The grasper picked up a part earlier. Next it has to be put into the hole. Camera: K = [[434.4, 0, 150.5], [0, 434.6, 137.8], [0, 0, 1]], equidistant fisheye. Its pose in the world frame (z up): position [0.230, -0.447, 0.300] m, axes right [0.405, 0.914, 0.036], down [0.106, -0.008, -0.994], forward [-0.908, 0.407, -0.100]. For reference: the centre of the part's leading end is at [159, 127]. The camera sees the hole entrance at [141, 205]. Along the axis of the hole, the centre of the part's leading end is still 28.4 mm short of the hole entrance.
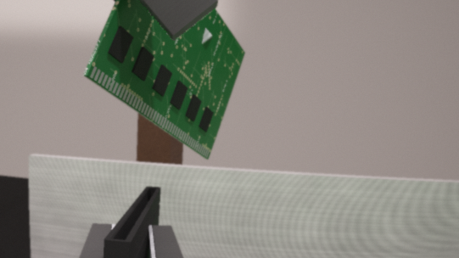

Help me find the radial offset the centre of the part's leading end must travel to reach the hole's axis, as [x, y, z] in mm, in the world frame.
[8.0, -9.4, 0.9]
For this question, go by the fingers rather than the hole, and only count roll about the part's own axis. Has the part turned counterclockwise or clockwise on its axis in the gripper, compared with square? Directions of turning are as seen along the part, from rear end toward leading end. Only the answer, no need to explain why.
clockwise
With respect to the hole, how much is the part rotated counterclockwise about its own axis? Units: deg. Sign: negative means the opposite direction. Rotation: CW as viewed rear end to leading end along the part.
-28
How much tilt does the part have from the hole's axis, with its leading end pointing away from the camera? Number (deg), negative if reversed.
-10
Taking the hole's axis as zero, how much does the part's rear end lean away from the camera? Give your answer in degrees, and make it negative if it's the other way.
10
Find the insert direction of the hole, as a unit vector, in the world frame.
[0.05, -0.05, -1.00]
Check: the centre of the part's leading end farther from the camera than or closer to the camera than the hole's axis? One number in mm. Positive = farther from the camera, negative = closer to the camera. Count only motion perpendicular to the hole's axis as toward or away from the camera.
11
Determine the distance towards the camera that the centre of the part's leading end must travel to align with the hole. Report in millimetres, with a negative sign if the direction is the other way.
11
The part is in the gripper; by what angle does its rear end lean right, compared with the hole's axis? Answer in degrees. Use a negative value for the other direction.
17
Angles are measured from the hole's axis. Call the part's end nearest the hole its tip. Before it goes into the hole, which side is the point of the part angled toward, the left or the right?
It's angled toward the left.
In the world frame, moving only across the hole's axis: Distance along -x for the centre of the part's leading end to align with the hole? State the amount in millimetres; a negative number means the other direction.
-8
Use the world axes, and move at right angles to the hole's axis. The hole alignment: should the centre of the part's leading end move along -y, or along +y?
-y
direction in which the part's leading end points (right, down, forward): [-0.35, 0.93, -0.13]
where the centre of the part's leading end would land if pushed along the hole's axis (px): [155, 200]
